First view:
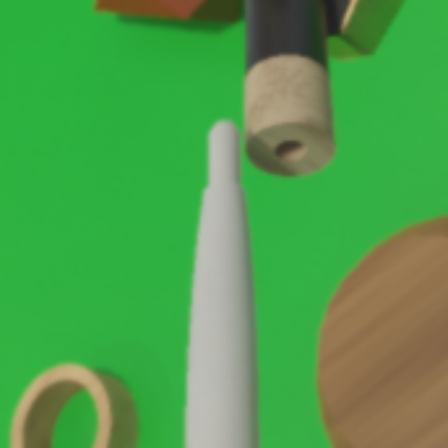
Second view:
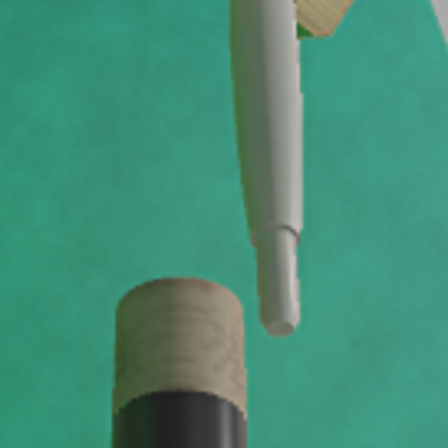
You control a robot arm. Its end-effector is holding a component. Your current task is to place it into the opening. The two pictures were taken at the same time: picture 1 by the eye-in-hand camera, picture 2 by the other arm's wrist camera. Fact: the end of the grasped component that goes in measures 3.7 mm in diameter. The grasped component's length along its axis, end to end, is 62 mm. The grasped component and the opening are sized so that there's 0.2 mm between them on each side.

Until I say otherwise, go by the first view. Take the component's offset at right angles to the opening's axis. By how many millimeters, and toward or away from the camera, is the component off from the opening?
5 mm toward the camera.
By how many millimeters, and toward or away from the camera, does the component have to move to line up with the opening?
5 mm away from the camera.
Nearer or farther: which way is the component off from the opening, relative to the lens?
Nearer
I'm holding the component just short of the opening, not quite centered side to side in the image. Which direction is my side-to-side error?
Leftward.
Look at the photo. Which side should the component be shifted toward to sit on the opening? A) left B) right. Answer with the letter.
B
